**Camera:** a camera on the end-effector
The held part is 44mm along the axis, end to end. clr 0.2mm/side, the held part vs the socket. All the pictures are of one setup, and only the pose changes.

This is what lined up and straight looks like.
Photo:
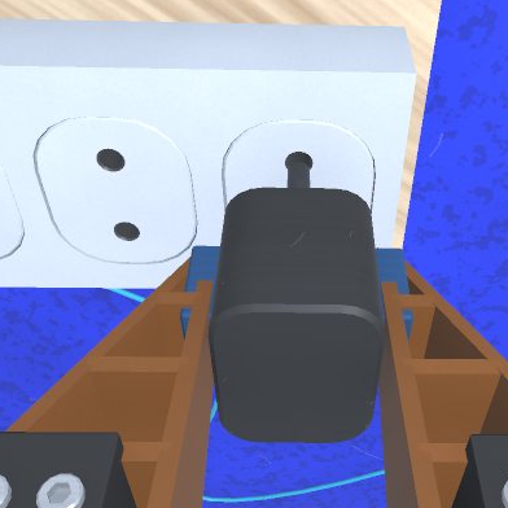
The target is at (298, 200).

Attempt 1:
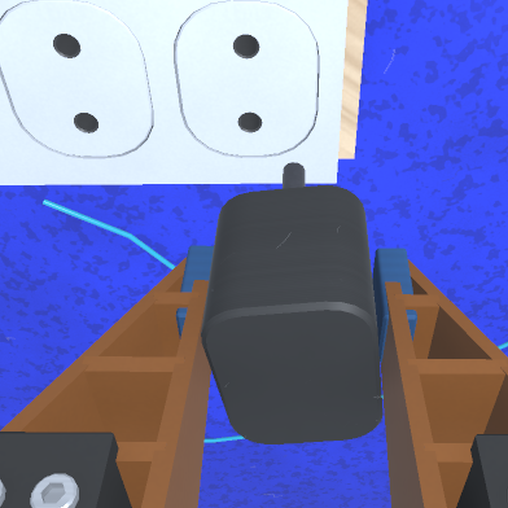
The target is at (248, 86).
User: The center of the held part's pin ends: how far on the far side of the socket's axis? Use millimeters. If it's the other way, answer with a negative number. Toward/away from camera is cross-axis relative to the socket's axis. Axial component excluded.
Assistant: 12.6
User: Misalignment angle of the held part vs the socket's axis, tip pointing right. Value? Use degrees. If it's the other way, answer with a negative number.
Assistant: 1.9

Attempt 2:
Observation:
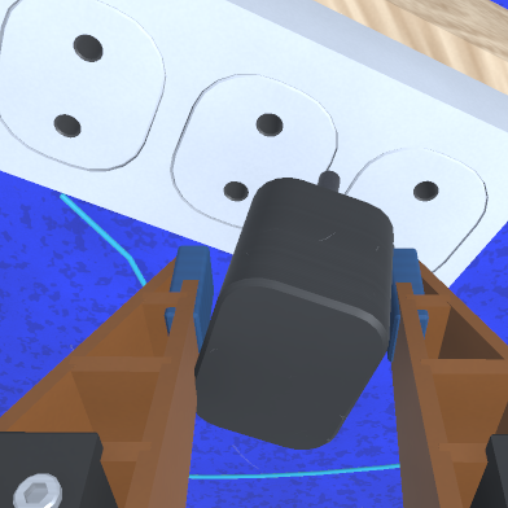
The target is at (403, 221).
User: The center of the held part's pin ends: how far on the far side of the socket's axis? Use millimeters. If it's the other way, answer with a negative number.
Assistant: -10.9
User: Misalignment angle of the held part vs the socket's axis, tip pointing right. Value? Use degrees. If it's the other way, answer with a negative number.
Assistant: 5.2

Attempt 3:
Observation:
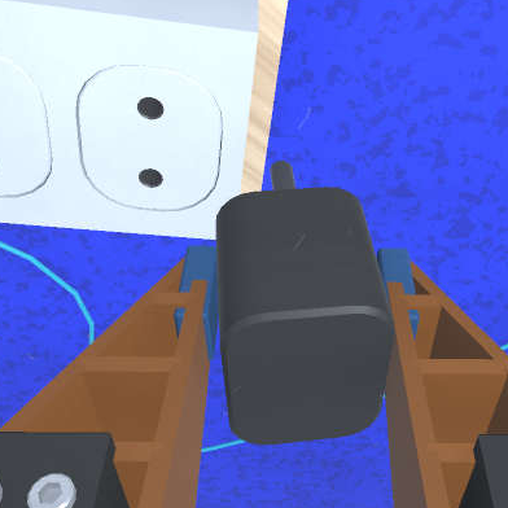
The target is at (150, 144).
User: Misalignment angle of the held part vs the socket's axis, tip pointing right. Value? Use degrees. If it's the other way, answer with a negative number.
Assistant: -4.4

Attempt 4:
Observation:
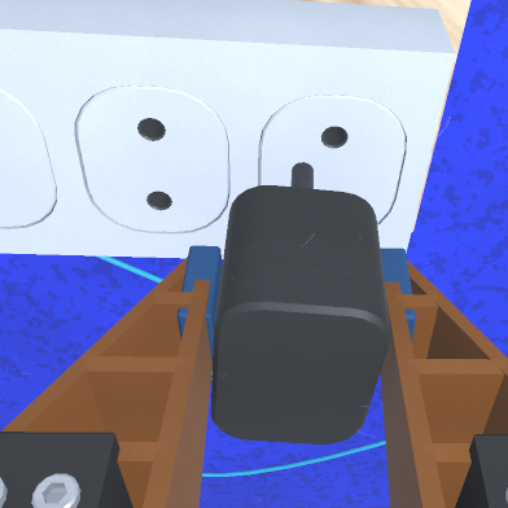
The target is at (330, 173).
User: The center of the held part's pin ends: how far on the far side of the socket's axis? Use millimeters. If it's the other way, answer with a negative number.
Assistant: 0.4
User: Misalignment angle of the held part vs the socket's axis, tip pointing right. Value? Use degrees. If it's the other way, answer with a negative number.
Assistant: 1.6

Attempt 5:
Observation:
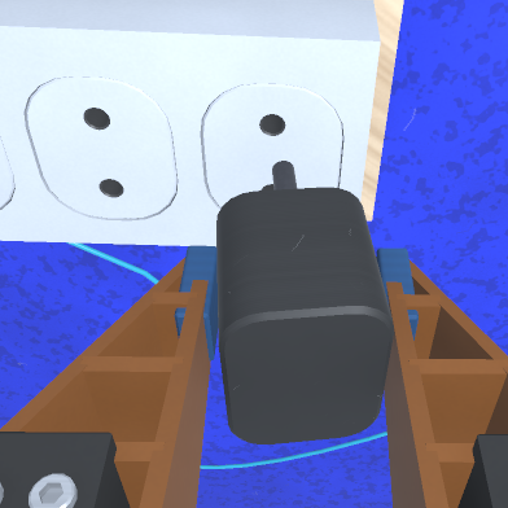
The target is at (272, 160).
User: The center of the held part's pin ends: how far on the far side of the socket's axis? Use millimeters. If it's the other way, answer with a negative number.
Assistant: -1.0
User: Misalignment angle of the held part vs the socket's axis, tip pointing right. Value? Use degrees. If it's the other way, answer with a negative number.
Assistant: -6.4

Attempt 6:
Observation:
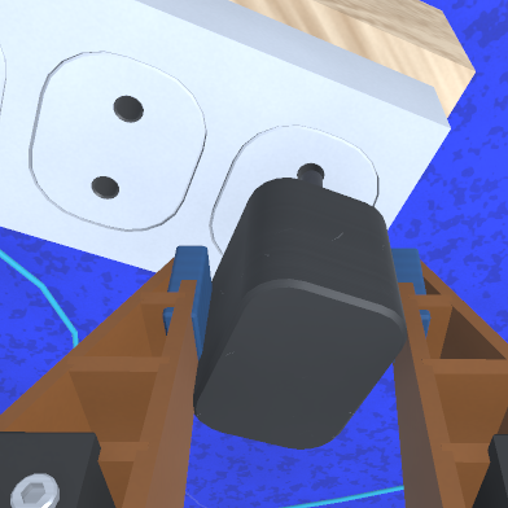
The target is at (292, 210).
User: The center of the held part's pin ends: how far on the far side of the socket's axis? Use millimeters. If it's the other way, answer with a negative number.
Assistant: -0.2
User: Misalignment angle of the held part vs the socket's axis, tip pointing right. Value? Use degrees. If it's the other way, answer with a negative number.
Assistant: -0.1
